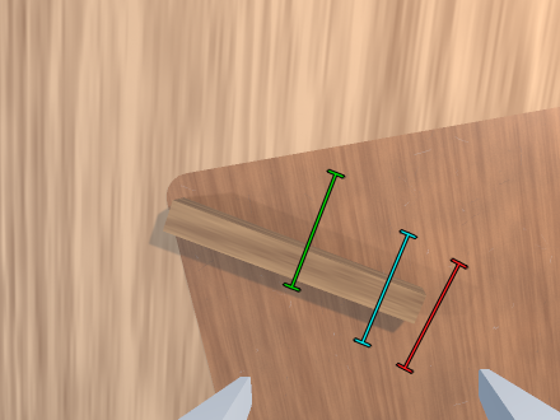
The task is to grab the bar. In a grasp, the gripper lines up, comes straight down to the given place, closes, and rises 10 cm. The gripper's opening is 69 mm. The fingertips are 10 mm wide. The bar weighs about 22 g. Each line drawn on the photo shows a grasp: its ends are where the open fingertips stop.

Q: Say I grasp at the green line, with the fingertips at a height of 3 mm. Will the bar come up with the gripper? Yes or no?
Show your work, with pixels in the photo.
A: Open fingertips: (291, 287) and (335, 173)
Way in: clear.
The fingers overlap it by 12 mm from their tips.
Width at the pads: 16 mm
Once gripped, the pads press on it head-on.
Weight: about 22 g
Center of mass: (298, 260), 2 mm horizontally from the middle of where it's gripped
The pads can hold that.
Answer: Yes
